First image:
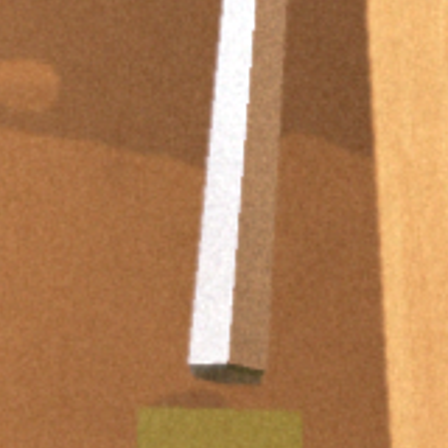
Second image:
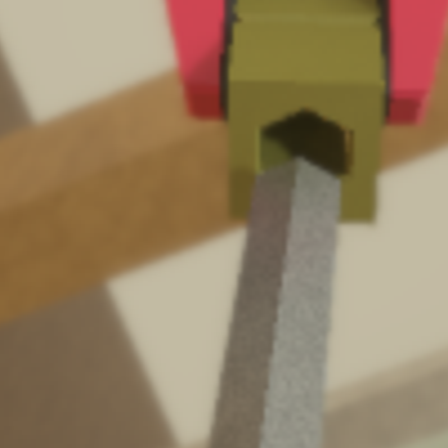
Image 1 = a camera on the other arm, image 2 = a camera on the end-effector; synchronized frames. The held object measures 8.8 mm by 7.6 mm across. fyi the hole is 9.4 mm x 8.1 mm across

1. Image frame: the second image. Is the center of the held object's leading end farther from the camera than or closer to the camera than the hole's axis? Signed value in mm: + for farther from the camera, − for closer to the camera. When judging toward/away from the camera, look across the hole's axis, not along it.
1.5
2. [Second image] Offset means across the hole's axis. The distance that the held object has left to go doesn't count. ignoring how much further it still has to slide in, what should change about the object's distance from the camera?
make it closer
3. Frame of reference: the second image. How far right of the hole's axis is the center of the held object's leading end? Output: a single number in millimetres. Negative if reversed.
-0.5
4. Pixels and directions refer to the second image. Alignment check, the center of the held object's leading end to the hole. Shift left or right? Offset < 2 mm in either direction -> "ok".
ok
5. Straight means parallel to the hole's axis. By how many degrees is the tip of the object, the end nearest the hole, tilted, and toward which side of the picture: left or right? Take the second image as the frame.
3.6° to the right
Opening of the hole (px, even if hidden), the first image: x=221, y=422
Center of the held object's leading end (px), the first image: x=227, y=377
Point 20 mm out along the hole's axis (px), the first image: x=225, y=223
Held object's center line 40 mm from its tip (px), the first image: x=253, y=40
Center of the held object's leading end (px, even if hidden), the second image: x=298, y=194
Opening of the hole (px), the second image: x=304, y=154
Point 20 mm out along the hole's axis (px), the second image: x=302, y=291
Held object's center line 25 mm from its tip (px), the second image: x=273, y=387
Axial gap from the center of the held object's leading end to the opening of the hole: 4.4 mm
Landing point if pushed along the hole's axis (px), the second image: x=298, y=167
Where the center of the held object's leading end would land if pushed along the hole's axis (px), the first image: x=226, y=425
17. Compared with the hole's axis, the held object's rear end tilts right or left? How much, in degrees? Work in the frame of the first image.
Right, 3.7°
